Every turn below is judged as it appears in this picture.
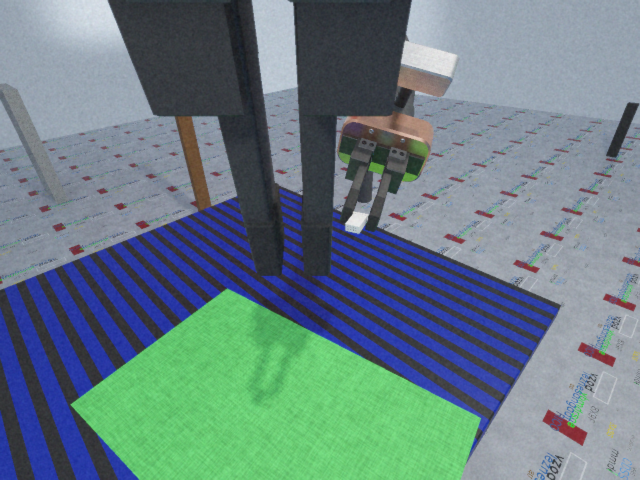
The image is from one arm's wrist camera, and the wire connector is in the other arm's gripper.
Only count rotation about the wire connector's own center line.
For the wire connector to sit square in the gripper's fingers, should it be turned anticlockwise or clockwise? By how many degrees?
clockwise, 15 deg
